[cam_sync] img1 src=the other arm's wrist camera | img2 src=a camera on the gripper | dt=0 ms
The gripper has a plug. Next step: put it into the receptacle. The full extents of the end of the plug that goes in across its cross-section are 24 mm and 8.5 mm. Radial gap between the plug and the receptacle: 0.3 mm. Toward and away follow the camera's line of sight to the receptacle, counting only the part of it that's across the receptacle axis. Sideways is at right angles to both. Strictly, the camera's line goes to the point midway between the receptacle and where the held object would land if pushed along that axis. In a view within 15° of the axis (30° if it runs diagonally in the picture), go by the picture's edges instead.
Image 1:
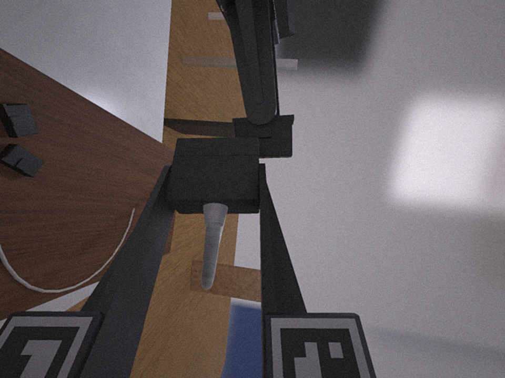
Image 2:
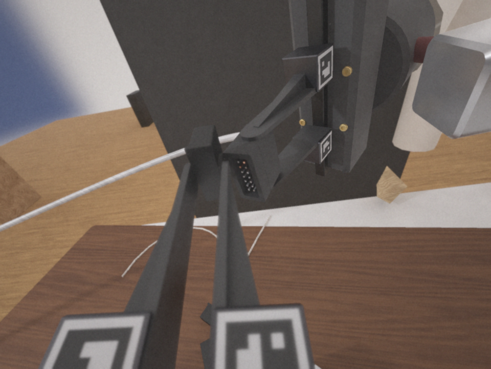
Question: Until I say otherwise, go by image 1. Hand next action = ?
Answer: Swing the plug's back end 3 degrees right and 28 degrees away from the camera, pivoting on its leading end. Turn it 7 degrees counterclockwise, as seen from its back end. Shift the plug 18 mm left and 8 mm toward the camera. Then slide it straight in.
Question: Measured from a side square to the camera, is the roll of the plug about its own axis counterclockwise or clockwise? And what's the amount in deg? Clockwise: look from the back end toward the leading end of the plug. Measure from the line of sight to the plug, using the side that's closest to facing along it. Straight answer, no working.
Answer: Clockwise, 5 degrees
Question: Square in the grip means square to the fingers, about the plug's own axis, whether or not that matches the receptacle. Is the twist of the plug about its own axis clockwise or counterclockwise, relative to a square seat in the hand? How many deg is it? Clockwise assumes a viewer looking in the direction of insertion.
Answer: Counterclockwise, 6 degrees
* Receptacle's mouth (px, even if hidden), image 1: (220, 149)
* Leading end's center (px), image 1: (264, 157)
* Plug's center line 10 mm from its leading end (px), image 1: (263, 134)
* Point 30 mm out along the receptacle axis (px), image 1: (225, 95)
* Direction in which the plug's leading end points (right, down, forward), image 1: [0.02, 1.00, 0.06]
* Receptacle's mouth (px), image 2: (245, 179)
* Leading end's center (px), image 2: (212, 151)
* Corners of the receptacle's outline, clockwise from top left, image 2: (228, 157), (246, 159), (259, 198), (244, 195)
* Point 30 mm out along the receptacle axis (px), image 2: (210, 233)
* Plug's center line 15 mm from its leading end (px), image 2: (208, 174)
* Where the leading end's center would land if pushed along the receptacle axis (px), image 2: (215, 147)
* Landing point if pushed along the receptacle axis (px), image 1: (264, 162)
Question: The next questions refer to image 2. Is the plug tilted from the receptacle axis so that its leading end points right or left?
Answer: Left
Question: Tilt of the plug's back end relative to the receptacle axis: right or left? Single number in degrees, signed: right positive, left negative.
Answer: +20
